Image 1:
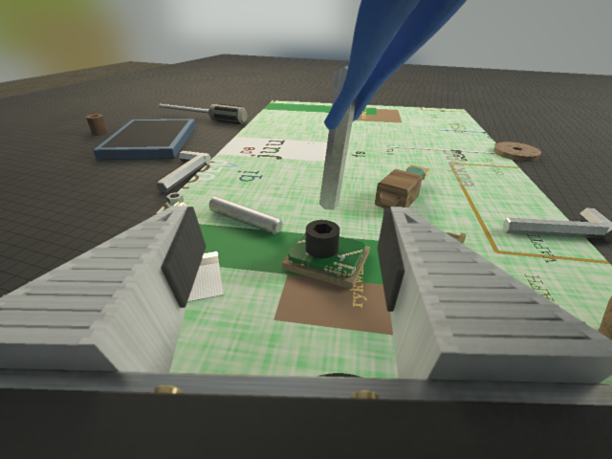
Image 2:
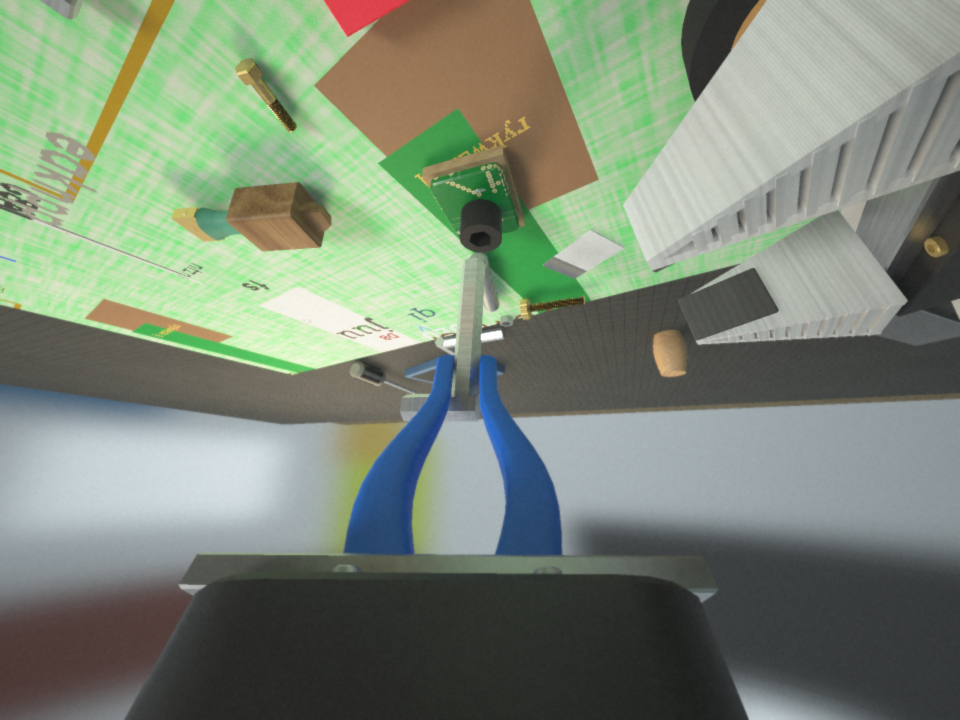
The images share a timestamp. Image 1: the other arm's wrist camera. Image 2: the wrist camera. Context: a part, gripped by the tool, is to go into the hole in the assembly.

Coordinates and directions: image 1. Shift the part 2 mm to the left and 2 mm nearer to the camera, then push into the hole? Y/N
No. Swing the part's tail end 5 degrees to the left, pivoting on its leading end. Roll it 7 degrees anticlockwise, as seen from its tail end. Then make that move, and guide it straight in.
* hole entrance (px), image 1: (322, 228)
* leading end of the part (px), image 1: (328, 206)
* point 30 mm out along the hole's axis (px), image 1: (325, 176)
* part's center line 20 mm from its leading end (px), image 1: (333, 170)
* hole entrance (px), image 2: (480, 239)
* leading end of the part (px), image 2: (473, 264)
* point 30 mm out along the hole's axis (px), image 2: (479, 302)
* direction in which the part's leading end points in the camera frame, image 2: [0.05, -0.92, 0.39]
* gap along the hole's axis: 13 mm
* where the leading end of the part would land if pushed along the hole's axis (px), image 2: (474, 237)
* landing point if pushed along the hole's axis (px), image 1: (327, 227)
